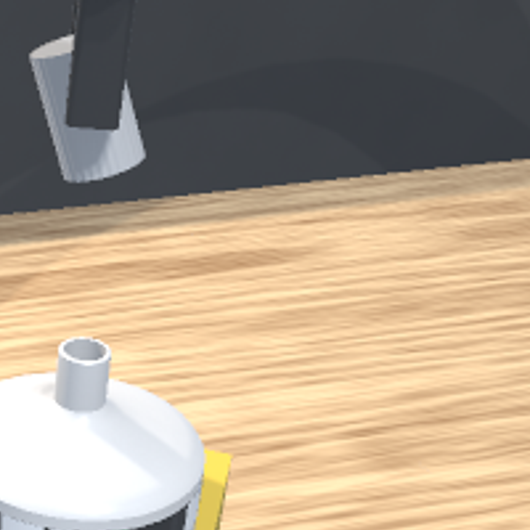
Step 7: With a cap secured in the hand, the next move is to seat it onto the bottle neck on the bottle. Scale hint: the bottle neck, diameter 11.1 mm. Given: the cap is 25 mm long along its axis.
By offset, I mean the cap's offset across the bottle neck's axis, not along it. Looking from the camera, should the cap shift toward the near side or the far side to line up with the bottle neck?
Near side
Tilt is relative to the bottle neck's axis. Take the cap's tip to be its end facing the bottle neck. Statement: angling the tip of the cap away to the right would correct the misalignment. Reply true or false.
false
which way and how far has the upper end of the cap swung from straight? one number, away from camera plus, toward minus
+7°
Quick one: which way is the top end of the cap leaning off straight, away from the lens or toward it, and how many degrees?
Away from the lens, 7°
